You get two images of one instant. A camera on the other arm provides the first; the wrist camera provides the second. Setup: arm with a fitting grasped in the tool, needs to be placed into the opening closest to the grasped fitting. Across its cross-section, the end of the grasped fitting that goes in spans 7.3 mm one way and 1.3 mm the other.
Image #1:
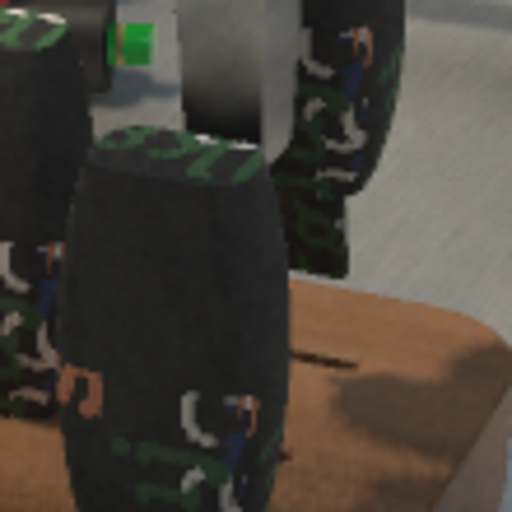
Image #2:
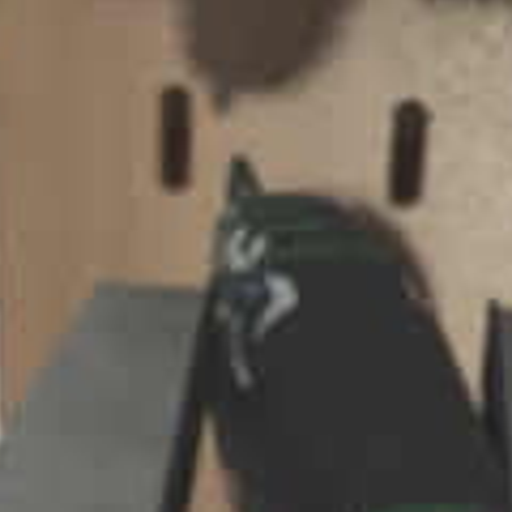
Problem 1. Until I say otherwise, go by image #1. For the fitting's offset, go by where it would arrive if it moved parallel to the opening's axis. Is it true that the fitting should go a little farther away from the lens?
Yes

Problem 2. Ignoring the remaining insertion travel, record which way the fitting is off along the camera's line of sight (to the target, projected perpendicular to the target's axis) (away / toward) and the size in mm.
Toward, 5.3 mm

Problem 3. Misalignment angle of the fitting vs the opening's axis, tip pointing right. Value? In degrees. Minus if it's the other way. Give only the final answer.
5.1

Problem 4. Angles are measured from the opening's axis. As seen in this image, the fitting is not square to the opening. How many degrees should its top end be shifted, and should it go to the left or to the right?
5.1 degrees, to the right

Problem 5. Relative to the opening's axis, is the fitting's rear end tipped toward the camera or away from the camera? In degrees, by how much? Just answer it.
Toward, 15.1 deg

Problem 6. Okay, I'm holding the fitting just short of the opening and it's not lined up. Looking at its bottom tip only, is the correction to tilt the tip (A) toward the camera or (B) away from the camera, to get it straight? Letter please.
A
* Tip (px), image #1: x=308, y=268
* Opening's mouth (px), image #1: x=314, y=356
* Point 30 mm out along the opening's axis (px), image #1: x=331, y=35
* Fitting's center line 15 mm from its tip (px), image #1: x=298, y=128
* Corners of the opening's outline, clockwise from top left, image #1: x=277, y=343, x=360, y=359, x=353, y=370, x=269, y=353
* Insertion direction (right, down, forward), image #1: [0.02, 0.81, 0.58]
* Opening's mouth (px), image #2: x=174, y=139
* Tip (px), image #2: x=234, y=202
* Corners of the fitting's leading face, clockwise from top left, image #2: x=228, y=153, x=248, y=152, x=241, y=250, x=221, y=250
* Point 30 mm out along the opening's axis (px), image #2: x=118, y=344
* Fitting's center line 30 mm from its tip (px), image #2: x=342, y=442
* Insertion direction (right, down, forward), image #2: [0.06, -0.51, 0.86]
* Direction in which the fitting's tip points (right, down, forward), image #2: [-0.22, -0.51, 0.83]
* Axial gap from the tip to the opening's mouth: 11.4 mm
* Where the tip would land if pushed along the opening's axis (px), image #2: x=248, y=134
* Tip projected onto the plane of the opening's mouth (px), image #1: x=302, y=385
